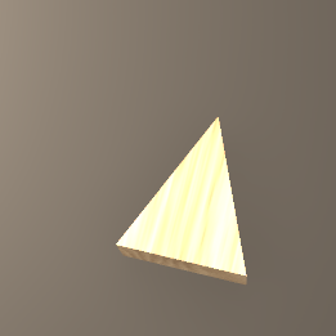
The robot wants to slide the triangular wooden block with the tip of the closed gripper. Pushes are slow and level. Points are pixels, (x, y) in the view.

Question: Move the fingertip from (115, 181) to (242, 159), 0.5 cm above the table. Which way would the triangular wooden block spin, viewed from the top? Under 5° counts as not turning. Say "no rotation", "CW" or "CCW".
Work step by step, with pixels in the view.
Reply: In the view, it goes mostly right.
The center of mass is at (195, 217). Projected to the push's height, it's at (196, 222).
The push's line passes above the center of mass.
Pushing right, above the center of mass, turns it clockwise.
Answer: CW
